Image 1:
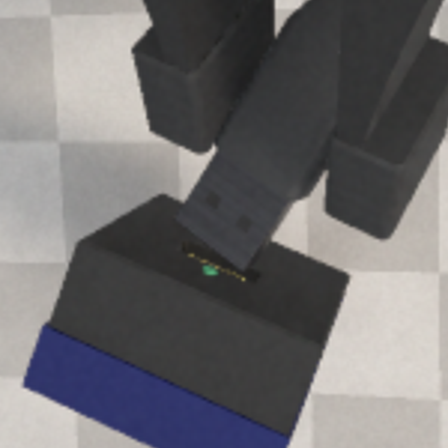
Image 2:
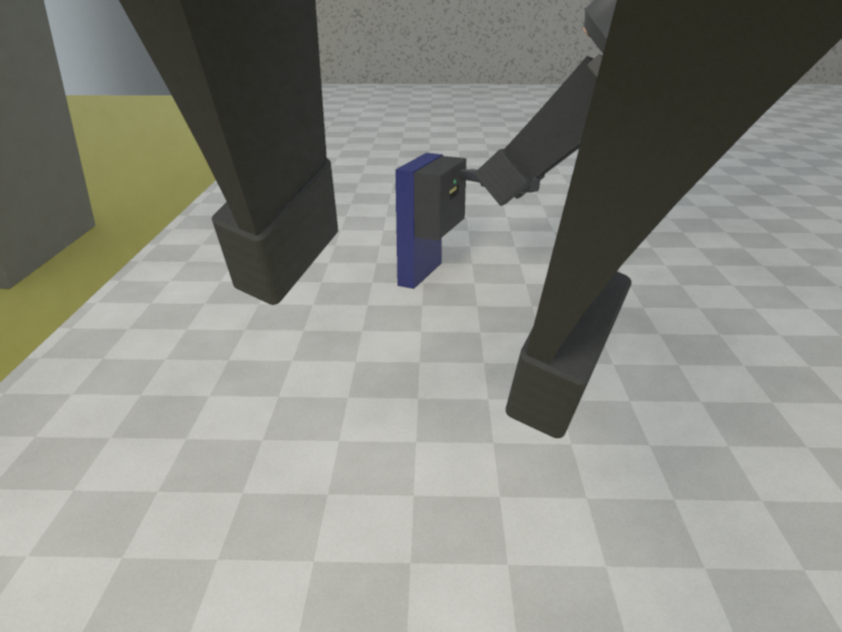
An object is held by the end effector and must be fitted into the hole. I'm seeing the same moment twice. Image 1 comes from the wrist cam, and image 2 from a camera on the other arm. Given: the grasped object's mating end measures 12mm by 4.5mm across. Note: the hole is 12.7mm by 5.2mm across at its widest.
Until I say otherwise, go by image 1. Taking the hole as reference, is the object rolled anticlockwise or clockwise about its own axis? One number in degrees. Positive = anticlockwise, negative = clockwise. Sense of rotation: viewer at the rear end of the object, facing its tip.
-9
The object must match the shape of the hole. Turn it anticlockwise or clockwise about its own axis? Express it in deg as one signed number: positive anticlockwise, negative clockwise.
+9
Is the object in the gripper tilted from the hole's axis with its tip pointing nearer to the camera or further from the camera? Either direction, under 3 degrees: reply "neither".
neither
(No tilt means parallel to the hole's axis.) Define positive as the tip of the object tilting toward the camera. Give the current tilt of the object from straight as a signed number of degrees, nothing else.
-2
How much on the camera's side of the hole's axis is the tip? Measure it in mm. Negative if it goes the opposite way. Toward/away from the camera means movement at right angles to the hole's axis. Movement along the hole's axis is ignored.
+9.8
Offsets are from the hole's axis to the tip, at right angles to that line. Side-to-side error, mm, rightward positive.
-1.7 mm
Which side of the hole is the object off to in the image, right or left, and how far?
Left, 1.7 mm
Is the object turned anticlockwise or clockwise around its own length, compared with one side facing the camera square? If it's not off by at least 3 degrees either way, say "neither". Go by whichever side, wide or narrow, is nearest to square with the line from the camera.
Clockwise
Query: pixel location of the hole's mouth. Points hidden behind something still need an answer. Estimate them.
(219, 261)
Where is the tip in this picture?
(213, 243)
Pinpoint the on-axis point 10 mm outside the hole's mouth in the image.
(242, 200)
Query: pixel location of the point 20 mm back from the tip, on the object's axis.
(290, 121)
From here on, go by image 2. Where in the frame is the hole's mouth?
(454, 192)
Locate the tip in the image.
(466, 173)
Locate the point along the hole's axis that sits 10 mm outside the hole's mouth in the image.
(473, 194)
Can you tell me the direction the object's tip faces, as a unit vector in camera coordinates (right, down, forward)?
[-0.82, -0.26, 0.52]
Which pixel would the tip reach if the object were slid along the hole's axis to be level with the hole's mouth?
(454, 172)
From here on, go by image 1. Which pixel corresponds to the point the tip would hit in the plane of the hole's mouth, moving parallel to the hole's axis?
(199, 281)
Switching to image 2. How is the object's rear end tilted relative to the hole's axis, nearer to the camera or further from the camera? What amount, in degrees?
11 degrees nearer
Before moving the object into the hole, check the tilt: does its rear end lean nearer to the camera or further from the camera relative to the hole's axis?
Nearer
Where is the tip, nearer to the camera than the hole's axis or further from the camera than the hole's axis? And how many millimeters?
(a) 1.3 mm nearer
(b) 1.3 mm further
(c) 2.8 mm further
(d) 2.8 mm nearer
d
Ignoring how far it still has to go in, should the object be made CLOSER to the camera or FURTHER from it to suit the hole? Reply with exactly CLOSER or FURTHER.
FURTHER
